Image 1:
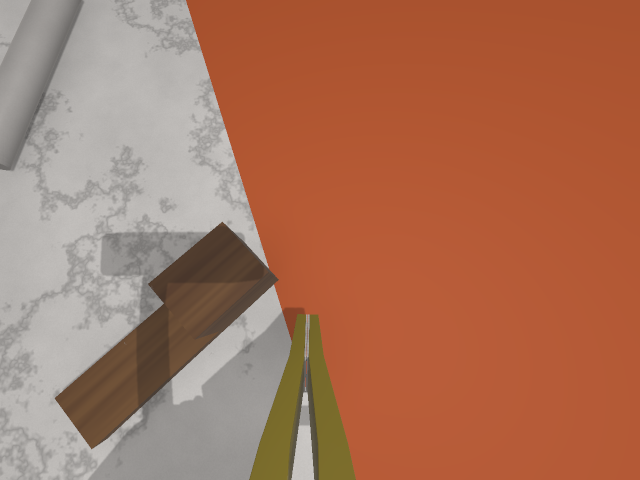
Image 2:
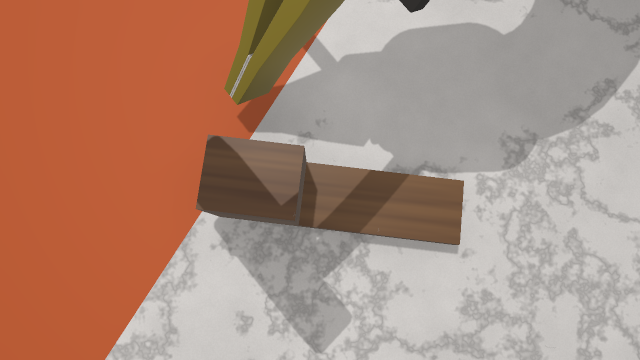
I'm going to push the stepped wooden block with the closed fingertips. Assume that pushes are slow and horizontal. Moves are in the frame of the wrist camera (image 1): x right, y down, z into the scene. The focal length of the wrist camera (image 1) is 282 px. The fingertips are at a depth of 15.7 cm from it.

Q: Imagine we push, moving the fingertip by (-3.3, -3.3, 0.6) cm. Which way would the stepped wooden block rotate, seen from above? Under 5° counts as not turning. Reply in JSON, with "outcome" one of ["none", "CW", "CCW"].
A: {"outcome": "CCW"}

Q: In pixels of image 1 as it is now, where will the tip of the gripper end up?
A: (251, 270)

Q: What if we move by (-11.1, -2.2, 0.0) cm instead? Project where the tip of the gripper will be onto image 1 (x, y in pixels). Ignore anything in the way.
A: (107, 290)

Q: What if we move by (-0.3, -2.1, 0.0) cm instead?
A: (301, 293)

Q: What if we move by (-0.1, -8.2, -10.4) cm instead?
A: (274, 72)
